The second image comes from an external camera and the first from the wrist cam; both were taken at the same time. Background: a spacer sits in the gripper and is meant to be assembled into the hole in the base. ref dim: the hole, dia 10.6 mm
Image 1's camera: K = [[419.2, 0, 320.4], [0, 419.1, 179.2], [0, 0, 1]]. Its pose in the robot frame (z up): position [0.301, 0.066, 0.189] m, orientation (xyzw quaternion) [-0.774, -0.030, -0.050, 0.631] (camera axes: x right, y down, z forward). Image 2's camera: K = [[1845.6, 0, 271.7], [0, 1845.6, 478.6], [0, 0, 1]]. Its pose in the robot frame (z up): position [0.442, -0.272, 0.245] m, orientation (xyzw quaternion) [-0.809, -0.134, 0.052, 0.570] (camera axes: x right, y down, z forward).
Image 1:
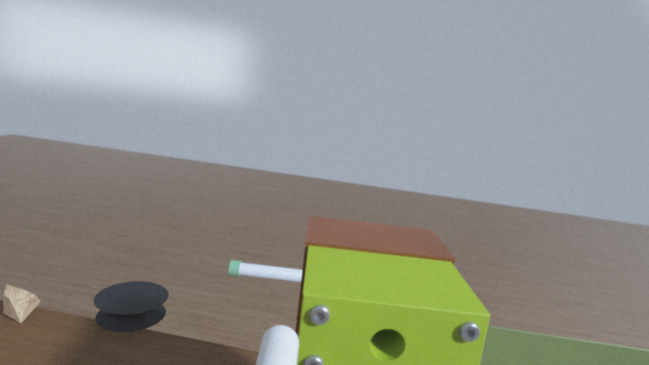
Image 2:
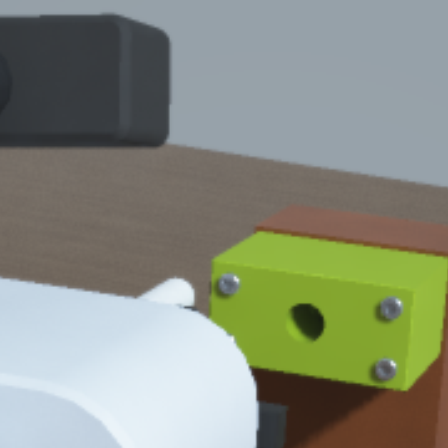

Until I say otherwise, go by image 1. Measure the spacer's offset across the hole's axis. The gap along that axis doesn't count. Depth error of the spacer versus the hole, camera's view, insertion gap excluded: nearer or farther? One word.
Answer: nearer
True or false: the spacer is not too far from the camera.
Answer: True
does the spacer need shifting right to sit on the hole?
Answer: yes
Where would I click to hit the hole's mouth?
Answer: [387, 344]
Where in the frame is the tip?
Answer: [280, 341]
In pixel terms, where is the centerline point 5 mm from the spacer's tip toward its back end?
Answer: [278, 353]
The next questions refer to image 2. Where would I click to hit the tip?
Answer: [176, 296]
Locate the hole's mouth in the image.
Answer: [305, 323]
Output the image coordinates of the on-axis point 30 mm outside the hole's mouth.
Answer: [269, 351]
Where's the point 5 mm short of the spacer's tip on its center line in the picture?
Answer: [169, 300]
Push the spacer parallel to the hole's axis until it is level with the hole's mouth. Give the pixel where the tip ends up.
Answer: [194, 285]
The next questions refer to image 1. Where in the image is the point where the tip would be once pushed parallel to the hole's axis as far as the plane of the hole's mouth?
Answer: [285, 315]
